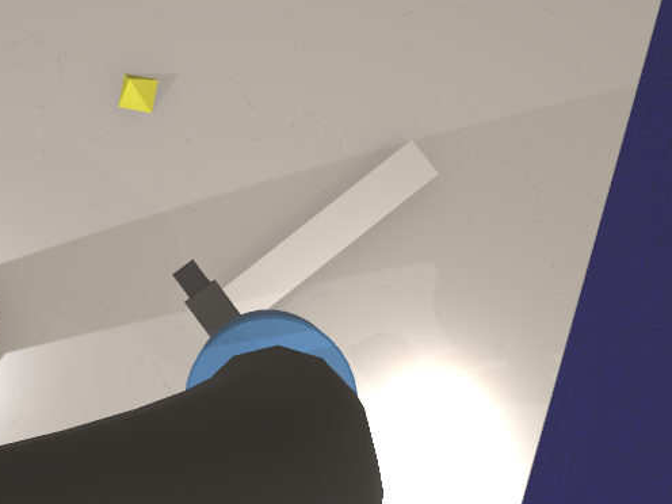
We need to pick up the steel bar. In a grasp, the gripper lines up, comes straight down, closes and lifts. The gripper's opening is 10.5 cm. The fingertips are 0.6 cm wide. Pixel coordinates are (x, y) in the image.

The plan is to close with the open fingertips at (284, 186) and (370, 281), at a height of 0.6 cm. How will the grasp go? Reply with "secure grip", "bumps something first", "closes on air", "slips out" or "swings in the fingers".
secure grip
